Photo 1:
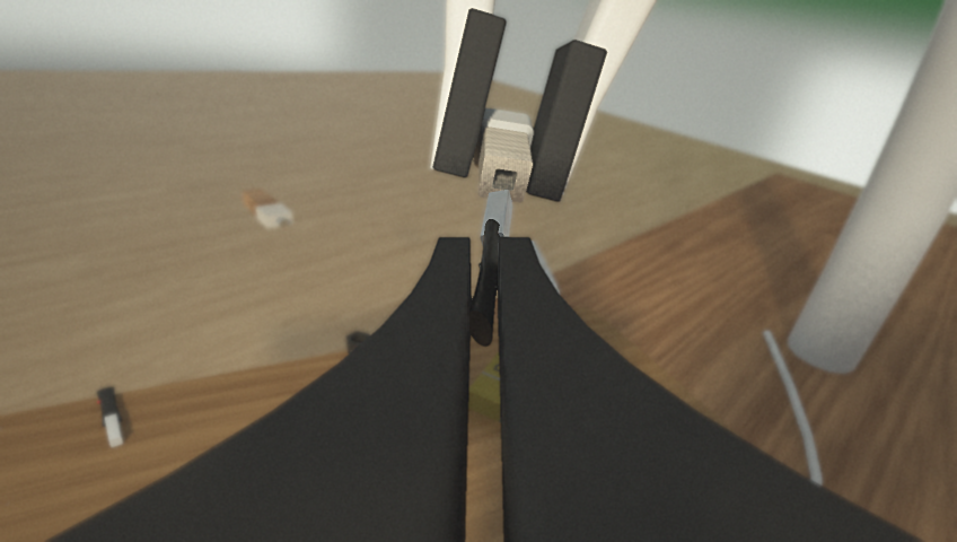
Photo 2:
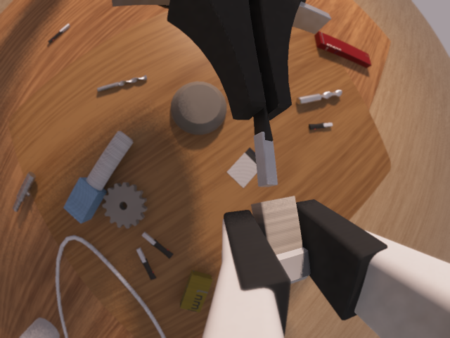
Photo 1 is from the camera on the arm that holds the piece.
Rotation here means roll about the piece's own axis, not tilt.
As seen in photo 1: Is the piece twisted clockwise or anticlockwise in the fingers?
anticlockwise

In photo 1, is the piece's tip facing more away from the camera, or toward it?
away
